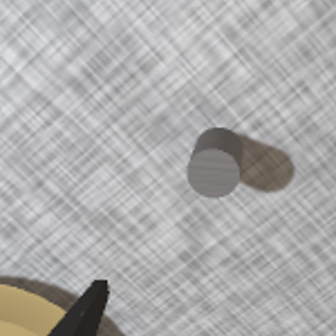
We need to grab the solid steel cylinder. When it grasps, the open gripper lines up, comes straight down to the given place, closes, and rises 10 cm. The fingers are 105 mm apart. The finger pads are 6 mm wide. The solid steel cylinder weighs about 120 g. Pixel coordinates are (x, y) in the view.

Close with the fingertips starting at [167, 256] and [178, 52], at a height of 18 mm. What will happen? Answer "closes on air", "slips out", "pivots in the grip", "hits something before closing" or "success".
closes on air
